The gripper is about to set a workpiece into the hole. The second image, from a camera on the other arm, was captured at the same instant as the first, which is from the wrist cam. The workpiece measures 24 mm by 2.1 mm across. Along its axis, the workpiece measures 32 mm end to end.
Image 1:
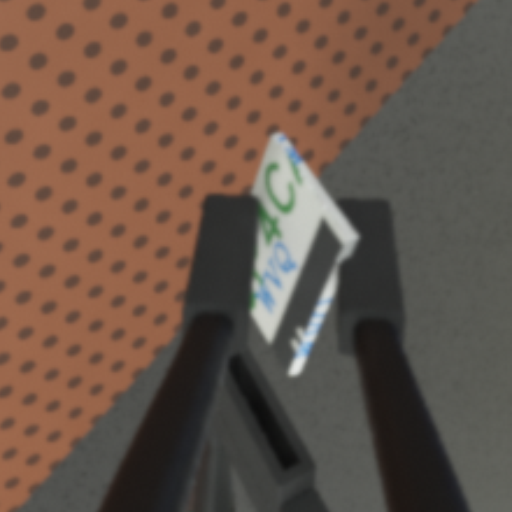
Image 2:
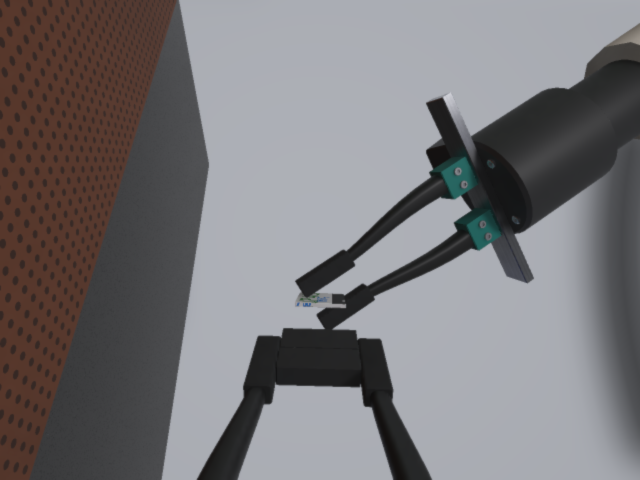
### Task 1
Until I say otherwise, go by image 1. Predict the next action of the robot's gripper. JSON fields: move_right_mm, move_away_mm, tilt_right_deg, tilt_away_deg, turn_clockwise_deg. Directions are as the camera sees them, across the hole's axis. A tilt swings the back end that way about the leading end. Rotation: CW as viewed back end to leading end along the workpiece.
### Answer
{"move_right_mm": 0.1, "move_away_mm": 0.0, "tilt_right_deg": -15, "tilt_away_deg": -7, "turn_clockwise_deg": 0}
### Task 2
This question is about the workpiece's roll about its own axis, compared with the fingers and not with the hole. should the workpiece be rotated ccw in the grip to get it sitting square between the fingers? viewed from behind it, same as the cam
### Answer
no
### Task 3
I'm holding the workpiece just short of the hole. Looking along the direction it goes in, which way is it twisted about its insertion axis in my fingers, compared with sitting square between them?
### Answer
Counterclockwise
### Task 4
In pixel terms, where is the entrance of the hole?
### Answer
(260, 409)
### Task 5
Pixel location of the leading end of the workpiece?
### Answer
(260, 318)
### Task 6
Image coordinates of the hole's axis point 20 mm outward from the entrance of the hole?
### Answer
(260, 348)
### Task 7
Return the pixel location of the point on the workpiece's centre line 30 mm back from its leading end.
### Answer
(309, 191)
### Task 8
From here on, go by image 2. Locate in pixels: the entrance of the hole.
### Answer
(319, 337)
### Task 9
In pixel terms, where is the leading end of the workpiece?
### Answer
(320, 305)
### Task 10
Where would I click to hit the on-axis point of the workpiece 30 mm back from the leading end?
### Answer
(321, 295)
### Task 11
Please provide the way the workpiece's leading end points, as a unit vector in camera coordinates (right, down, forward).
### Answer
[-0.03, 0.01, -1.00]
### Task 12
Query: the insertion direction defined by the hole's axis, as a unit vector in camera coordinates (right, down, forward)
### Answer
[-0.02, 0.29, -0.96]
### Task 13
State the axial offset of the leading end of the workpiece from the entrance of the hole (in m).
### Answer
0.029 m
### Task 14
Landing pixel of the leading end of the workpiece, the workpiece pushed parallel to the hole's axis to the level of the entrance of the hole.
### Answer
(319, 337)
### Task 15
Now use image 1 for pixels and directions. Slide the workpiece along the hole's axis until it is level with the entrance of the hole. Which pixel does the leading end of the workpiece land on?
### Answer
(260, 409)
